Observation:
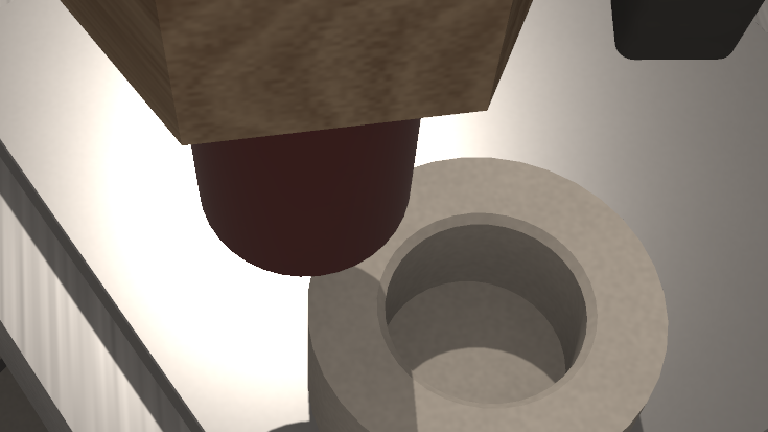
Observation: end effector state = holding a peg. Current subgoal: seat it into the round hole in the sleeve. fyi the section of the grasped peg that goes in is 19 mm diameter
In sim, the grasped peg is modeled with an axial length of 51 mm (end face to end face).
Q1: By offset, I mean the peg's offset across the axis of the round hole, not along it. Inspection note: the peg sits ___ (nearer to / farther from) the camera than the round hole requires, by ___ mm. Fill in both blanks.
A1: Farther from, 3.2 mm
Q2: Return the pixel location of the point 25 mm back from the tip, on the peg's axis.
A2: [302, 11]
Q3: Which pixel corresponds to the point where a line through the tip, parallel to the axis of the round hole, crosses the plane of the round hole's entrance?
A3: [305, 255]
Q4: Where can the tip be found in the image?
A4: [304, 180]
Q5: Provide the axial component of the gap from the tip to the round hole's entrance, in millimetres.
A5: 13.5 mm
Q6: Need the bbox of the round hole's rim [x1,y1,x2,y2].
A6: [385, 220, 588, 400]
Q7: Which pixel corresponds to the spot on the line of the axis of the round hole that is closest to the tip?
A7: [505, 235]
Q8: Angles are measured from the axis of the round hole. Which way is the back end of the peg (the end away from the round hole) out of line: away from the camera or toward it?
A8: Toward it
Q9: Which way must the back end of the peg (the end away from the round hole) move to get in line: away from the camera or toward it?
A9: Away from the camera
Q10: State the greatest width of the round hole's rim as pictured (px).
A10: 204 px
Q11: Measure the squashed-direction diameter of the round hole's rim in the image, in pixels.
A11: 177 px
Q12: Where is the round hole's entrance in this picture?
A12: [486, 306]
